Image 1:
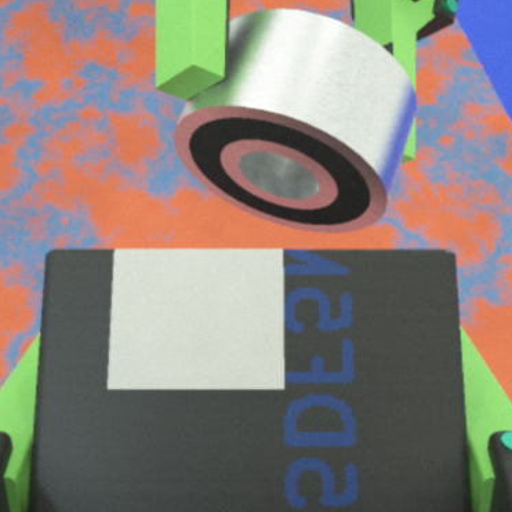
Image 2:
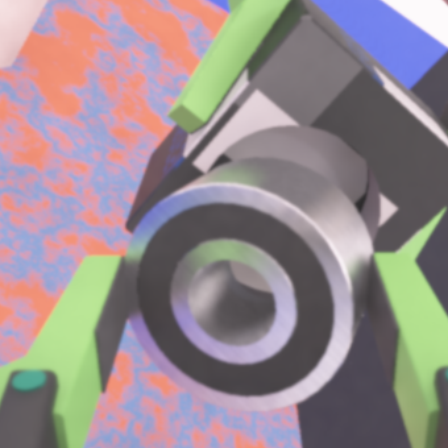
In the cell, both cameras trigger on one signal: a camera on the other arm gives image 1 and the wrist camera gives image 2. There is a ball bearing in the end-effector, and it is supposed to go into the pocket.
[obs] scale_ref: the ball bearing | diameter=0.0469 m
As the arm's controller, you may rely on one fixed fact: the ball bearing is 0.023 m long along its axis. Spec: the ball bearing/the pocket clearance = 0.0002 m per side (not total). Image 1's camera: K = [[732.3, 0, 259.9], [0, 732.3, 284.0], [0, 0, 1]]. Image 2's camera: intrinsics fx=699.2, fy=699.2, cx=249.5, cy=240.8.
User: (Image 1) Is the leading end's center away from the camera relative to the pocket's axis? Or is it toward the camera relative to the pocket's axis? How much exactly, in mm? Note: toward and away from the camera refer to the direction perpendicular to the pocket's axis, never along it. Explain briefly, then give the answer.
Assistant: Image 1: leading end at (278, 176), pocket at (251, 305)
Image 2: leading end at (267, 262), pocket at (288, 214)
Let g be the gap along the axis, d the offset away from image 1's camera, and s the offset to the right in image 1
s ≈ 5.5 mm
In image 1 it looks 27.0 mm out along the axis: 0.98 g - 0.21 d = 27.0
In image 2 it looks -5.7 mm across the axis (right is positive): -0.74 d - 0.67 s = -5.7
Solving: g = 28.1 mm, d = 2.7 mm
=> 2.7 mm away

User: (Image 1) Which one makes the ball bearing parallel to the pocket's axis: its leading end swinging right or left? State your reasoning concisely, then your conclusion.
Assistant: Leading end at (278, 176)
20 mm back along its center line: (307, 99)
If it were straight, that would be at (277, 89)
The difference has a component of 29.8 px right
At about 4.6 px/mm, that's 29.8 / 4.6 = 6.5 mm
Its rear end leans asin(6.5 / 20) = 19° that way, so its leading end points left
=> right

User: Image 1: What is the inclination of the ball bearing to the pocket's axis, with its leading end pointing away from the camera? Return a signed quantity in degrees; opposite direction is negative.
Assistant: -7
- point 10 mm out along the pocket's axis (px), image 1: (251, 256)
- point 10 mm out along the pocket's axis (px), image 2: (290, 231)
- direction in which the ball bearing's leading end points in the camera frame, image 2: [0.32, -0.31, 0.90]
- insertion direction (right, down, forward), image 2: [0.00, -0.45, 0.89]
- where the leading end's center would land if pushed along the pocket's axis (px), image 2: (265, 209)
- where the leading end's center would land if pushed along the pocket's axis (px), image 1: (279, 308)
